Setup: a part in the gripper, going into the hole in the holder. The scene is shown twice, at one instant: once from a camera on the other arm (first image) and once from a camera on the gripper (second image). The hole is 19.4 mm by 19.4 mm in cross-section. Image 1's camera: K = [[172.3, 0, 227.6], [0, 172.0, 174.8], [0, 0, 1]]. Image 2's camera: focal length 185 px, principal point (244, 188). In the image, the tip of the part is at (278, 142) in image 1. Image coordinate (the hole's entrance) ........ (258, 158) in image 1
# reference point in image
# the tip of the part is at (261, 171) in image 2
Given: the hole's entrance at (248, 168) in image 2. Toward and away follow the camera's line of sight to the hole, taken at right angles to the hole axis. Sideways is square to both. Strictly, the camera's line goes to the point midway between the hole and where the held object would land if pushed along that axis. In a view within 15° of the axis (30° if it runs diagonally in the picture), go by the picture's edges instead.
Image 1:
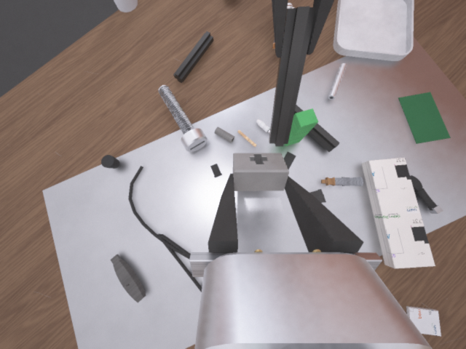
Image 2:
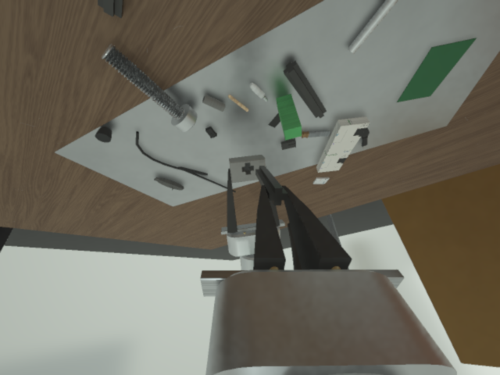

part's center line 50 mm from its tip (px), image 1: (286, 89)
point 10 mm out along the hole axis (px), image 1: (259, 151)
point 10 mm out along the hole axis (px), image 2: (248, 170)
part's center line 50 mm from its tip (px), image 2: (268, 181)
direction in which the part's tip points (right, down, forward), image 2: [-0.08, -0.33, 0.94]
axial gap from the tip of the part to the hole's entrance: 21.4 mm
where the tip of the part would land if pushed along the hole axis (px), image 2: (258, 167)
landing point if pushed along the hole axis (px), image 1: (274, 159)

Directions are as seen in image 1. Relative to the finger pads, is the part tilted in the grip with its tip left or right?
left

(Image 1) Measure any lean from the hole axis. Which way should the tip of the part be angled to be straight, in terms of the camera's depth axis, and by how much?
Away from the camera, 2°

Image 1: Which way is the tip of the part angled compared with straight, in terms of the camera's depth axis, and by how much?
Toward the camera, 2°

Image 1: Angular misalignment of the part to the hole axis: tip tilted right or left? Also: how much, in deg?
right, 2 degrees

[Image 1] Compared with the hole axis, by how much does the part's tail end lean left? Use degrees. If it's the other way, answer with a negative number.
2

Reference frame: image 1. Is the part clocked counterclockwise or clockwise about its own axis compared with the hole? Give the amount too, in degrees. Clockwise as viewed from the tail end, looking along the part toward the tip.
clockwise, 6 degrees

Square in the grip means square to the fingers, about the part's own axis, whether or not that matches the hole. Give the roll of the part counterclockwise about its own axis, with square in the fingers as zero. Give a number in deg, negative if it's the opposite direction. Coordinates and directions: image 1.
0

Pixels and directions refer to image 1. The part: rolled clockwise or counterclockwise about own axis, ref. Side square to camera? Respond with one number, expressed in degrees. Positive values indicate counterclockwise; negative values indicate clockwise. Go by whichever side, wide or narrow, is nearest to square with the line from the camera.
11
